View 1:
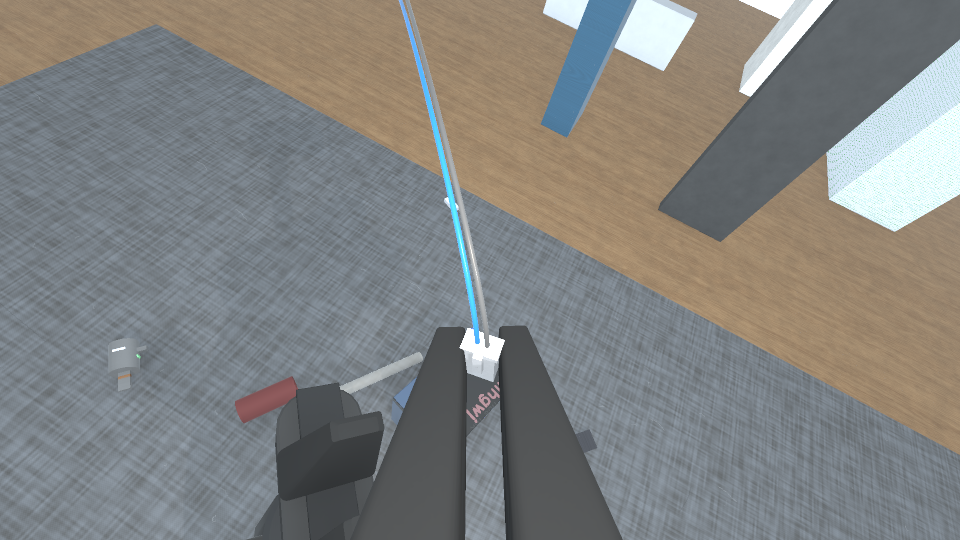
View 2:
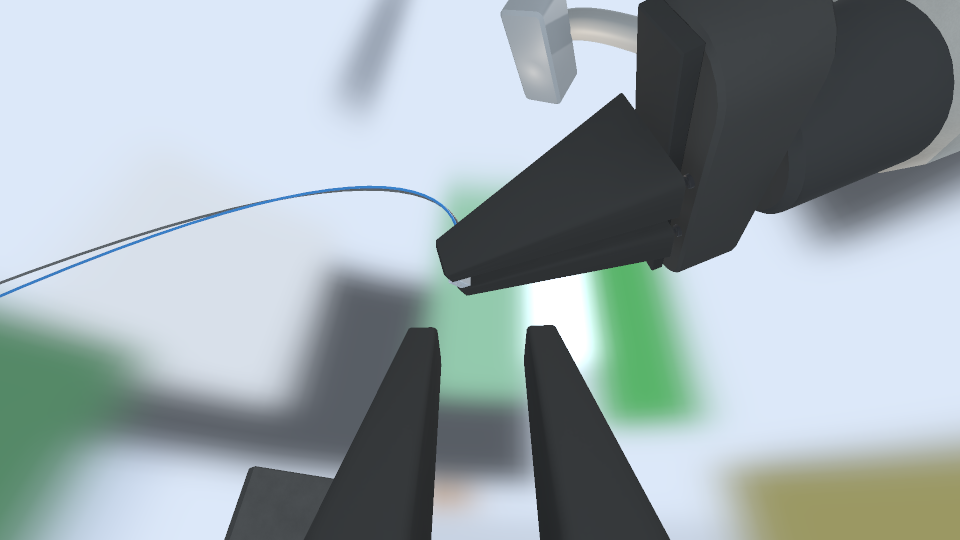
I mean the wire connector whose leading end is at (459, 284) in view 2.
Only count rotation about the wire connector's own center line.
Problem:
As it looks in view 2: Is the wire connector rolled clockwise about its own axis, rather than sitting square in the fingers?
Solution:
no
